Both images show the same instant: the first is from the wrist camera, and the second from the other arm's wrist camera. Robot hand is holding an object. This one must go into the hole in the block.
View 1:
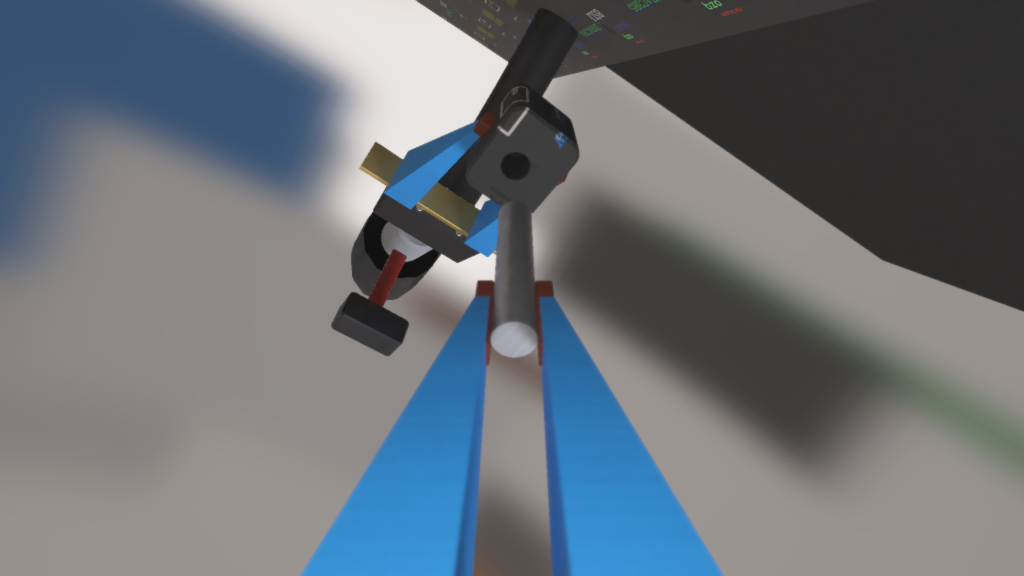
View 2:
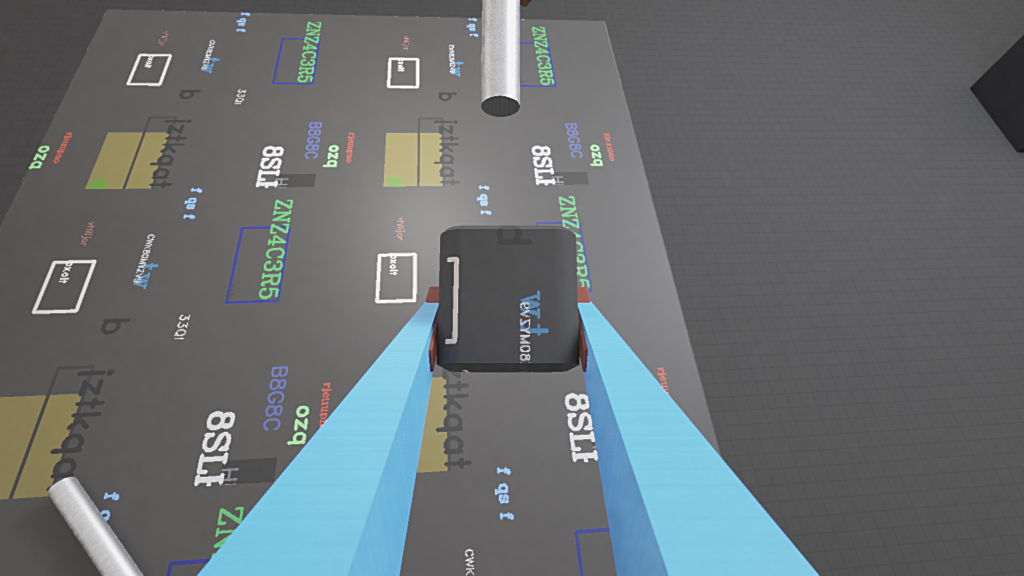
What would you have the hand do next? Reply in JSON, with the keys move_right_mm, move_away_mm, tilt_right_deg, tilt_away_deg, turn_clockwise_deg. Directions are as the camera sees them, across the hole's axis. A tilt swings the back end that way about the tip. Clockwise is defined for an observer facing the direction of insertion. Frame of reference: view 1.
{"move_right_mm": 0.0, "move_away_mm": 0.2, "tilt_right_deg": 0, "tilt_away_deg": 0, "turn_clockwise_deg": 0}
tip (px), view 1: [515, 215]
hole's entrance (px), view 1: [515, 166]
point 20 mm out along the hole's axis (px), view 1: [515, 183]
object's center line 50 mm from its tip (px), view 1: [514, 284]
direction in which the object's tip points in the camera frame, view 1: [0.01, -0.59, 0.81]
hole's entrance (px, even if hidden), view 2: [500, 246]
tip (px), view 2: [500, 106]
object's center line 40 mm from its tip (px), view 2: [500, 11]
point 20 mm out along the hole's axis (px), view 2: [500, 191]
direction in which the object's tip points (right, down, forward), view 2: [0.00, 0.98, -0.21]
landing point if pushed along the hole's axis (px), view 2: [500, 246]
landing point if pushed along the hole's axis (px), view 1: [515, 166]
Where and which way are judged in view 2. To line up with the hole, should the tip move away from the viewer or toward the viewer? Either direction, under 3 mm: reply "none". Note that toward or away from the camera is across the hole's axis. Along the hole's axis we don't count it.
none
